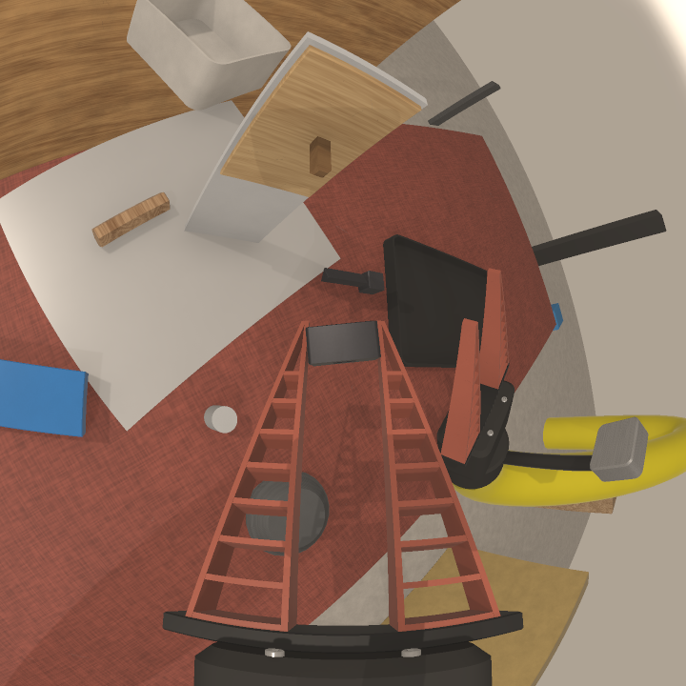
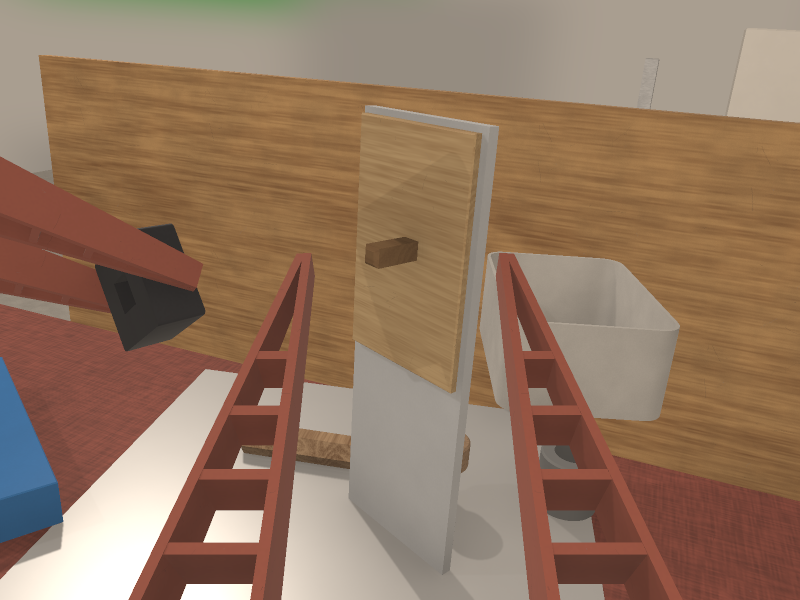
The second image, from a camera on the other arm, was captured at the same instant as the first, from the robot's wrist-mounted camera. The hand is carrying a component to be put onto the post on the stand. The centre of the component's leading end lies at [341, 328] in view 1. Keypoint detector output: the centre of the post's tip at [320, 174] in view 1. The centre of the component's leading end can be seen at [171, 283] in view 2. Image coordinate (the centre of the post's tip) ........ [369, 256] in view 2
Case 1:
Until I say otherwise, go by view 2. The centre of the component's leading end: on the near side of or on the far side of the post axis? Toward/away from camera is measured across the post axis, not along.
near side
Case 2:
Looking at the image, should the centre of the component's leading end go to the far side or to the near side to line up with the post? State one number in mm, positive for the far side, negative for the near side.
+6
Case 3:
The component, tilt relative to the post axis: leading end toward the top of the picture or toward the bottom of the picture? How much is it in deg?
up, 1.3 degrees
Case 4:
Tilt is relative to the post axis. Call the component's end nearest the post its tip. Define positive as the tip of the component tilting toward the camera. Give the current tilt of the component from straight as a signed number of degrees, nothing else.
-3.5
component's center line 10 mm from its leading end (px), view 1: [343, 351]
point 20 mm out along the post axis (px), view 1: [321, 206]
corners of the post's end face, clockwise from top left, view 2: [365, 249], [373, 252], [373, 264], [364, 261]
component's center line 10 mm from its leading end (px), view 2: [140, 290]
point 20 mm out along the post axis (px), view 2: [327, 265]
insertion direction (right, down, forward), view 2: [0.74, -0.19, 0.65]
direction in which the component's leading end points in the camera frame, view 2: [0.69, -0.21, 0.69]
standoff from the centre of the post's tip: 82 mm
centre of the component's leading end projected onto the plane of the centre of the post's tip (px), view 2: [377, 245]
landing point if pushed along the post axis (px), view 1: [334, 171]
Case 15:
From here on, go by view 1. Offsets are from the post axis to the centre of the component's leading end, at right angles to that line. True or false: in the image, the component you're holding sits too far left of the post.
False
